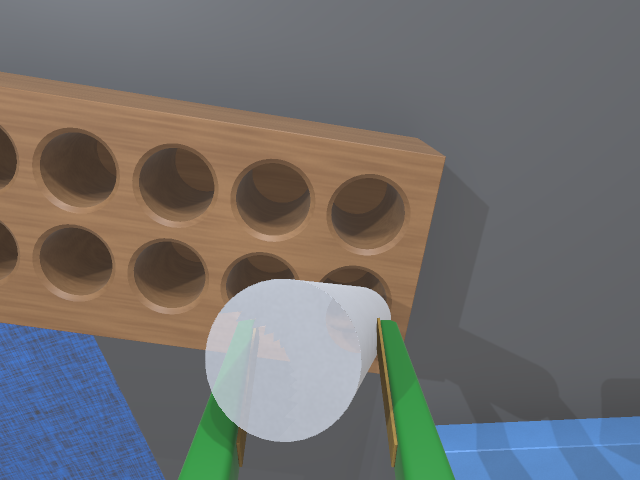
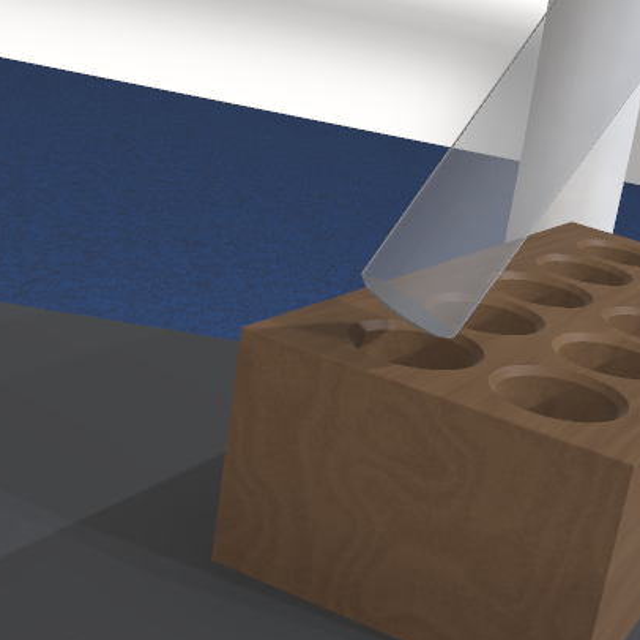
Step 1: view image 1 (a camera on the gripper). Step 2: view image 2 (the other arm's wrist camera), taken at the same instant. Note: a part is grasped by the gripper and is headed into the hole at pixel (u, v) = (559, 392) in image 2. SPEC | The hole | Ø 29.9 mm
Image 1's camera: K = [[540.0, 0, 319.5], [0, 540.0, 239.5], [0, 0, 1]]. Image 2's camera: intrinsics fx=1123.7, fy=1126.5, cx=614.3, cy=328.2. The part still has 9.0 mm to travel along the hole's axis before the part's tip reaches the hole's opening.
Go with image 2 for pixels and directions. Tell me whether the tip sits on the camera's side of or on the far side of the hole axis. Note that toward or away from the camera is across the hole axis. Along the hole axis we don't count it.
Far side
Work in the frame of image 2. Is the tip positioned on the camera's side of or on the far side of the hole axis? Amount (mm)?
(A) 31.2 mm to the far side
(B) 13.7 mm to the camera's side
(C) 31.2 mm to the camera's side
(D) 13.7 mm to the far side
D
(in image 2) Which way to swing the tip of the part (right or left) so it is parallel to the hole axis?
Right
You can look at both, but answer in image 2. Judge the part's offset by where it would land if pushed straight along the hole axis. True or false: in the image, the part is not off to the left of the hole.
False
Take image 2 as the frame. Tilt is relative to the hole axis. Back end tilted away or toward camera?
away
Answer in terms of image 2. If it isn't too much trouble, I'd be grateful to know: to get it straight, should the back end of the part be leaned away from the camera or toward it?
Toward
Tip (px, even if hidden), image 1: (358, 319)
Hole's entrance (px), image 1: (368, 215)
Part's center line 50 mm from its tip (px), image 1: (343, 327)
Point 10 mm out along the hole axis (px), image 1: (370, 222)
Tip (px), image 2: (406, 307)
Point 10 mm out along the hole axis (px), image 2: (568, 352)
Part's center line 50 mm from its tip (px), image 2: (528, 138)
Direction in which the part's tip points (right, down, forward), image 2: [-0.60, 0.79, 0.14]
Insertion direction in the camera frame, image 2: [-0.22, 0.93, 0.28]
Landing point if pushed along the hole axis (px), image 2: (400, 342)
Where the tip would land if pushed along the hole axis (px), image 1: (356, 310)
